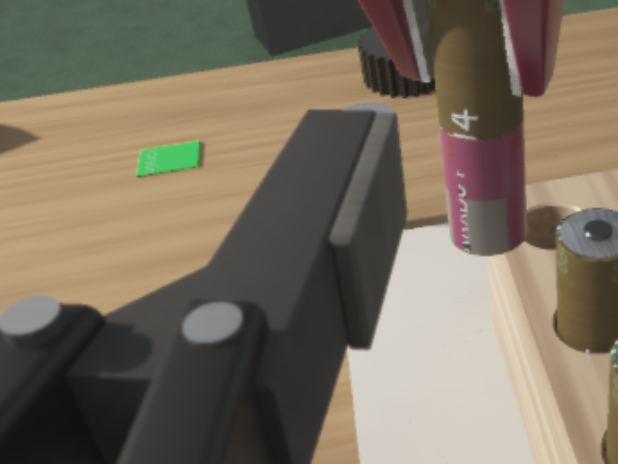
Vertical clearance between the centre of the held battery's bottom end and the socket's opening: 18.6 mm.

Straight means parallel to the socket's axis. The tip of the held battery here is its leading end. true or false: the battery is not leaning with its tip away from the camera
true

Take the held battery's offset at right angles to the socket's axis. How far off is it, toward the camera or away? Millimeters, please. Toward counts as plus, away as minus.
+25 mm

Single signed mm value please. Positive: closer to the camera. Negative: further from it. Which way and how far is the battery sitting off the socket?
25

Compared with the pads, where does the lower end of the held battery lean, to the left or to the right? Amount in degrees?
1° right

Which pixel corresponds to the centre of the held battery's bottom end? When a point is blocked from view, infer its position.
[488, 233]

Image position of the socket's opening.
[553, 225]

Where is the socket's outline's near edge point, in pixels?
[555, 248]

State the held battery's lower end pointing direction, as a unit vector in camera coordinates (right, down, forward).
[0.05, 0.81, 0.58]

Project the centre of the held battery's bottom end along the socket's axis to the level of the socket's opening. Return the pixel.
[492, 290]

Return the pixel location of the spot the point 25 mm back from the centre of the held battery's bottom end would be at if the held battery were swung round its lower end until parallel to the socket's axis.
[482, 145]
